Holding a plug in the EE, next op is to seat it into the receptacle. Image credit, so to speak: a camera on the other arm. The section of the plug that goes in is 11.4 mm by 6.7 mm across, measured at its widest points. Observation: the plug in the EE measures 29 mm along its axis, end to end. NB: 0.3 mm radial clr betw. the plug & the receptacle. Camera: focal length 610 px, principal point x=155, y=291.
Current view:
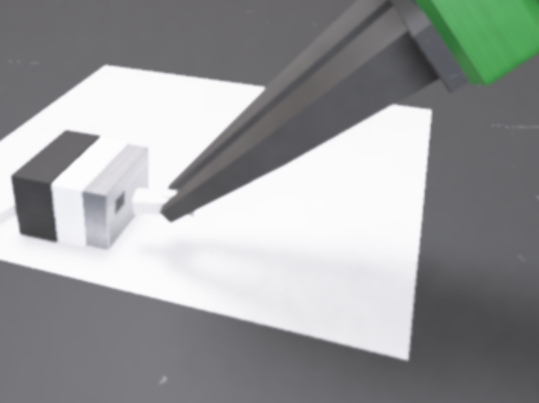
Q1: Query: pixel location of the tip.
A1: x=135, y=201
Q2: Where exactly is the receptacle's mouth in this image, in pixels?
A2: x=120, y=202
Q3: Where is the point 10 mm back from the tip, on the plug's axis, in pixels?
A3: x=156, y=202
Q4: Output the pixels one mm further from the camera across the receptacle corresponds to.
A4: 0.8
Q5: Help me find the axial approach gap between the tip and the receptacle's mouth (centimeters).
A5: 0.78
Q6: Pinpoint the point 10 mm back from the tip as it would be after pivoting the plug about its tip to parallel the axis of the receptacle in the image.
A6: x=155, y=205
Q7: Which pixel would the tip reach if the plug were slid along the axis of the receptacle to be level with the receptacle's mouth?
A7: x=119, y=198
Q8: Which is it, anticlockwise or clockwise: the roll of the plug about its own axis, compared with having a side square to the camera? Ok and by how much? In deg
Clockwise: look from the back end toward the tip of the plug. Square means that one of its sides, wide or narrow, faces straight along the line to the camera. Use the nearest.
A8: Hard to tell from this view: somewhere between 26° anticlockwise and 55° anticlockwise. I'd look again from closer, or from another side.
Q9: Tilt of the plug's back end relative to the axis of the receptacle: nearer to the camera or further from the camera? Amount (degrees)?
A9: 8° further
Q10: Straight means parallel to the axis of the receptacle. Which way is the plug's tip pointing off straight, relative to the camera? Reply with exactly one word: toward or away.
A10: toward
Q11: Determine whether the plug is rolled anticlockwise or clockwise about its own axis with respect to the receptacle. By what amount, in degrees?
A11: Hard to tell from this view: probably between 22° clockwise and 7° anticlockwise. I'd look again from closer, or from another side.
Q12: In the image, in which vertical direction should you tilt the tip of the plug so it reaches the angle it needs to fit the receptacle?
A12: Up
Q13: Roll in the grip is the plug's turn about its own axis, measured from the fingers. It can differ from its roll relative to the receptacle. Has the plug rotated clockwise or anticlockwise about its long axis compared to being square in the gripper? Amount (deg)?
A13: Unclear from this view: probably between 20° clockwise and 9° anticlockwise. A closer look or another angle would help.
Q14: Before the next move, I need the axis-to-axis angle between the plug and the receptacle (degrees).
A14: 12
